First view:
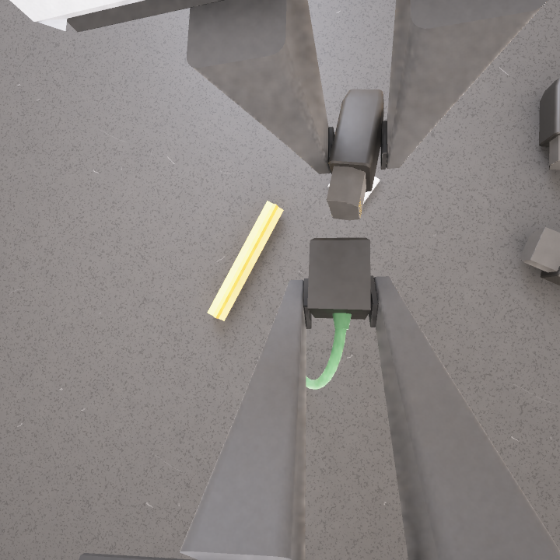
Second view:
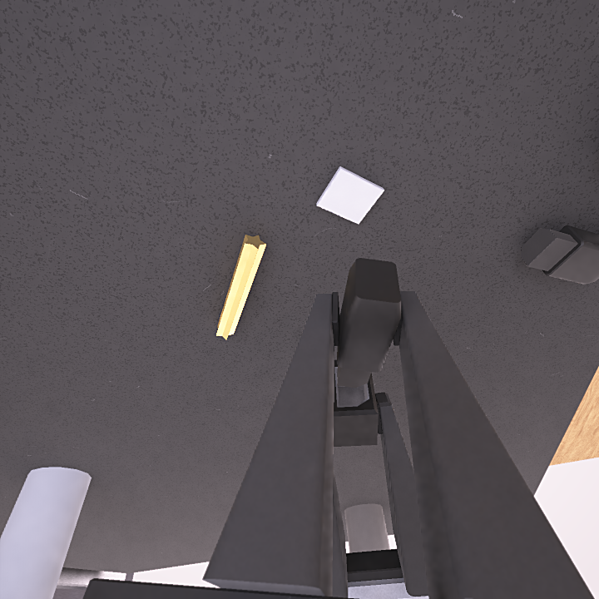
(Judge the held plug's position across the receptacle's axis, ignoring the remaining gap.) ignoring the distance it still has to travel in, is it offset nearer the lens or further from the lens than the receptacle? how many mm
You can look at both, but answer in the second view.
nearer the lens, 2.3 mm

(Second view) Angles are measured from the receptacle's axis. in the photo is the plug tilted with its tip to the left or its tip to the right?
left

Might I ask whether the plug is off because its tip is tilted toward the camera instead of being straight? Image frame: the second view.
No

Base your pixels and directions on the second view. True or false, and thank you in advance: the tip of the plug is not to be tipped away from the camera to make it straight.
True

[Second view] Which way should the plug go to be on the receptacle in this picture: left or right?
left

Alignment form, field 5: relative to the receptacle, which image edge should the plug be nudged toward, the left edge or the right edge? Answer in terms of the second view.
Left edge

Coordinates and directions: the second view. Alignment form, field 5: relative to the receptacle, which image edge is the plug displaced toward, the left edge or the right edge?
Right edge

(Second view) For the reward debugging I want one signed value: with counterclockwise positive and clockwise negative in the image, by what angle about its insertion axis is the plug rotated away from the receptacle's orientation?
-5°

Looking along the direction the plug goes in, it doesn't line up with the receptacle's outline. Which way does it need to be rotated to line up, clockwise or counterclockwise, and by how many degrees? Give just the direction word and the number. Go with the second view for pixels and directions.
counterclockwise 5
